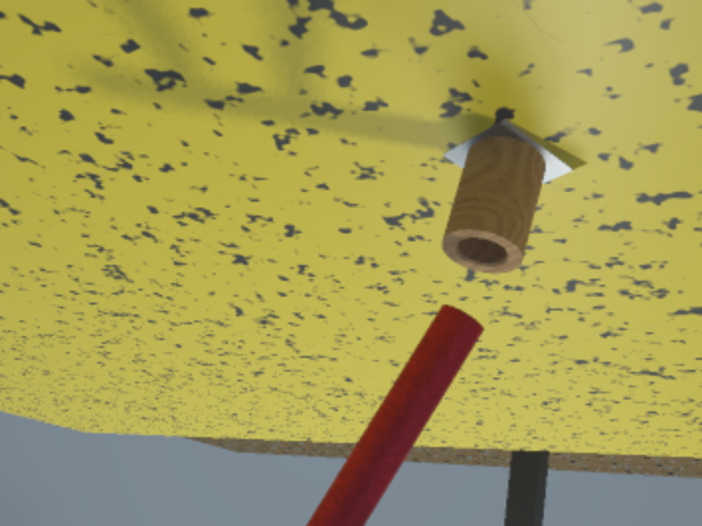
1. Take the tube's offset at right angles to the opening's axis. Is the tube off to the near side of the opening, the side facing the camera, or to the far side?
far
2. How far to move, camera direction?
3.7 mm toward the camera.
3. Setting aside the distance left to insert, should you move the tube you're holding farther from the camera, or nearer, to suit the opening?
Nearer
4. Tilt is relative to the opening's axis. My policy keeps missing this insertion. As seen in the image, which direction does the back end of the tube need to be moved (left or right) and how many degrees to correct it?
Right, 16 degrees
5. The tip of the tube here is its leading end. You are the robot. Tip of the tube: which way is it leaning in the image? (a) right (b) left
a
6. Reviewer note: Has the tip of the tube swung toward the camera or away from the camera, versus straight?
The tip has swung 9° toward the camera.
